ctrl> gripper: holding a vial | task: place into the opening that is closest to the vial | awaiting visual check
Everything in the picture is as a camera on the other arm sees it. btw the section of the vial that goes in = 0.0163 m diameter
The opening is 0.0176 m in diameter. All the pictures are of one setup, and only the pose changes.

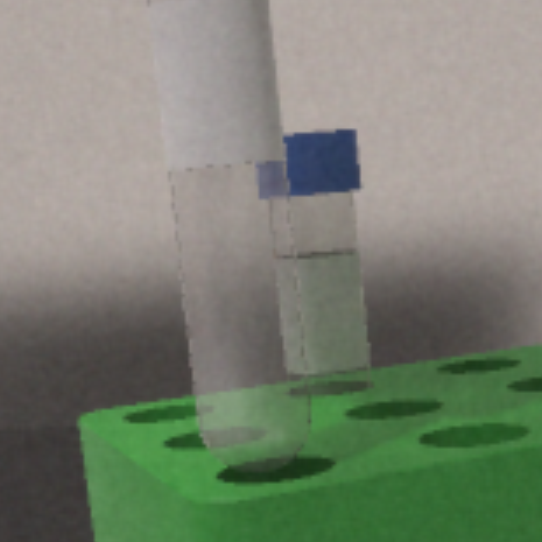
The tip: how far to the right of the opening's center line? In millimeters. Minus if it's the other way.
-2.1

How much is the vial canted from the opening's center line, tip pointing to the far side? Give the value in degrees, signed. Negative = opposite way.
0
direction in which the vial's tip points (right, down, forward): [0.09, 0.98, 0.20]

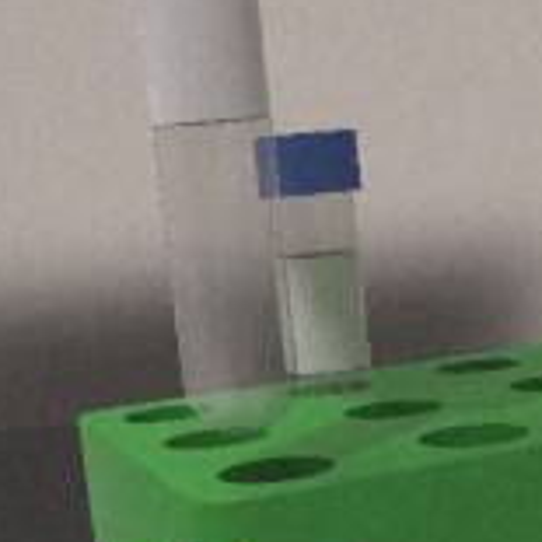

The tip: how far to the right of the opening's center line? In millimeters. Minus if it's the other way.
-3.5

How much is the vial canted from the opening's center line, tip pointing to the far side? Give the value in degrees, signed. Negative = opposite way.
0
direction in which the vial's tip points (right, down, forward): [0.09, 0.98, 0.20]

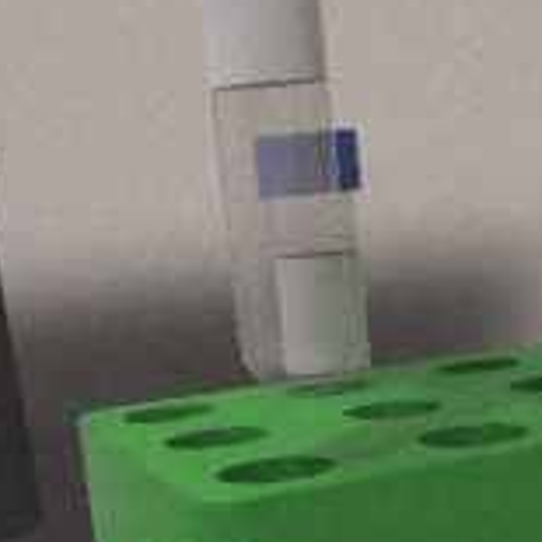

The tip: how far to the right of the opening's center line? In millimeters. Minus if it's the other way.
5.0

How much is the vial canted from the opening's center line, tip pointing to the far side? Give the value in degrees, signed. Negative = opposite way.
0
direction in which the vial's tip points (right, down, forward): [0.09, 0.98, 0.20]

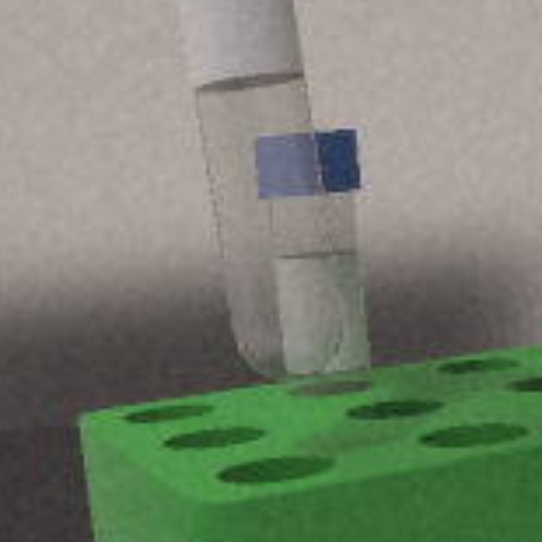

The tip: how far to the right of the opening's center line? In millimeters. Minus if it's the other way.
4.6

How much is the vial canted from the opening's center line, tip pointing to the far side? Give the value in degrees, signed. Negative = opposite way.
-4
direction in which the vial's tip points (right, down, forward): [0.15, 0.98, 0.14]

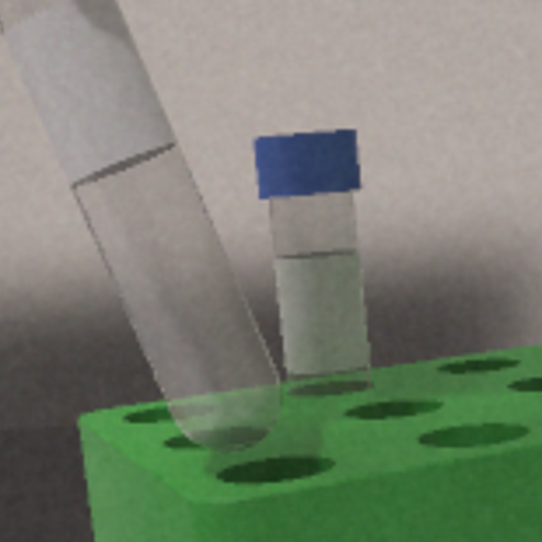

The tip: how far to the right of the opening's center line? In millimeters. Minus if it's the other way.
-3.6

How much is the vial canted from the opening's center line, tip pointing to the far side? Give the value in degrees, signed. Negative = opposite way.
-3
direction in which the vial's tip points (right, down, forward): [0.38, 0.91, 0.17]

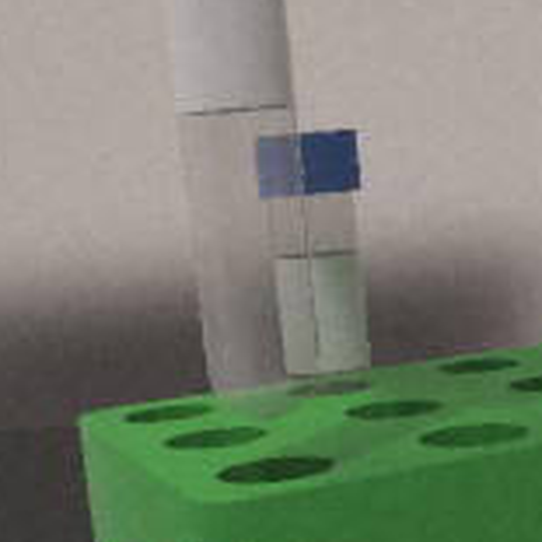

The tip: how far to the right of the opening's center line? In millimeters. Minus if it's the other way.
0.0

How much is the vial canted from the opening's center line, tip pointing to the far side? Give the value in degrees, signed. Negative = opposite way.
0
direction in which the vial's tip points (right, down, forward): [0.08, 0.98, 0.20]

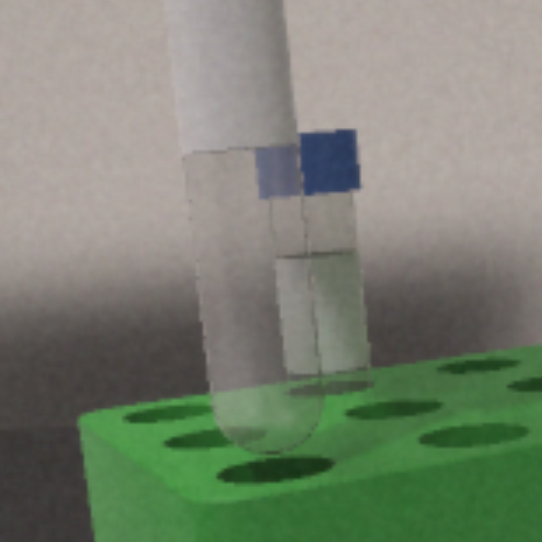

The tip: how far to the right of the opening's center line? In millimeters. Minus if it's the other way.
0.0

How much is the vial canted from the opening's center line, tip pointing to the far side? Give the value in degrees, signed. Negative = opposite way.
0
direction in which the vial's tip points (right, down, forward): [0.09, 0.98, 0.20]
